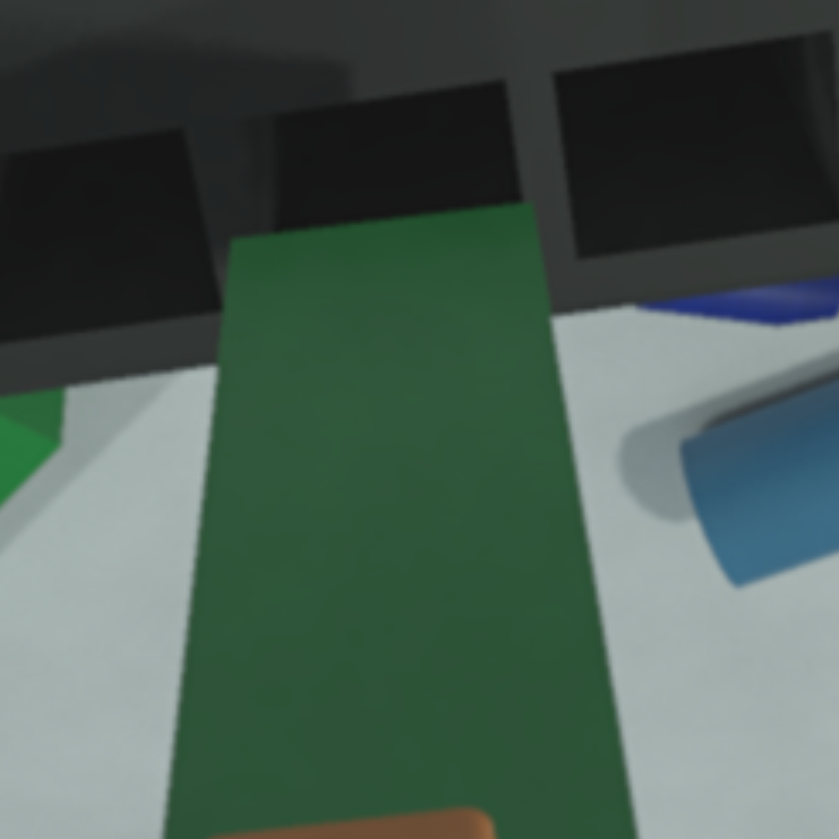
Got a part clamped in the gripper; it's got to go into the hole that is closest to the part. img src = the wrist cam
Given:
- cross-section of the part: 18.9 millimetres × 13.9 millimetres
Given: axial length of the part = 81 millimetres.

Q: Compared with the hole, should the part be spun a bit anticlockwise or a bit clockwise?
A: anticlockwise
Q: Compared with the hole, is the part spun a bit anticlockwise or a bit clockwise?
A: clockwise
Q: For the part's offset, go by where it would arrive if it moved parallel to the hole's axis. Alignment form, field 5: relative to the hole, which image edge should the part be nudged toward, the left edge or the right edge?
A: Left edge
